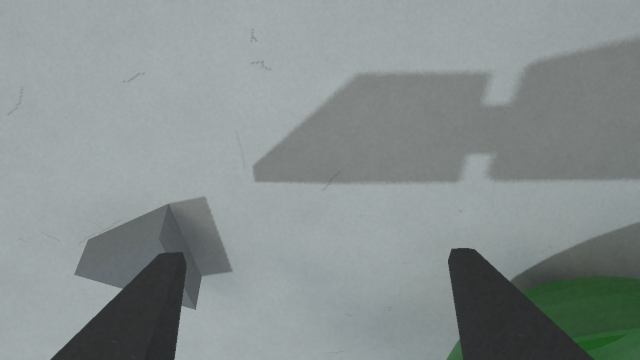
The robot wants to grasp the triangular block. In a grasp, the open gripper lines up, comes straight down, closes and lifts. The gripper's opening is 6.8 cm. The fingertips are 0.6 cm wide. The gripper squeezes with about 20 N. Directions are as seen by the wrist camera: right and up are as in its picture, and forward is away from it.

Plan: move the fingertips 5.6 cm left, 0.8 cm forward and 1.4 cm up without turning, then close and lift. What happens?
The fingers miss it, and close on air.
